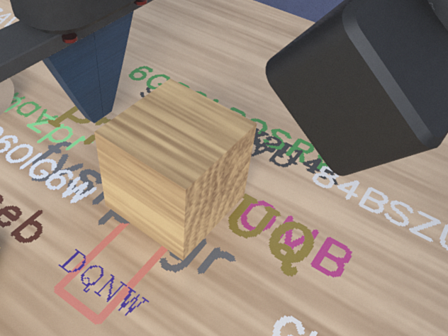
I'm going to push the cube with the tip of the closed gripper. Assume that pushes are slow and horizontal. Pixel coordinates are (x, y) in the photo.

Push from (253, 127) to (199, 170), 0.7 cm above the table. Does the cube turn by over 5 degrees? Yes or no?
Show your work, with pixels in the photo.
In the photo, it goes mostly left.
The center of mass is at (176, 166). Projected to the push's height, it's at (176, 189).
The push's line passes through the center of mass.
Pushing left, through the center of mass, slides it with almost no turn.
Answer: No
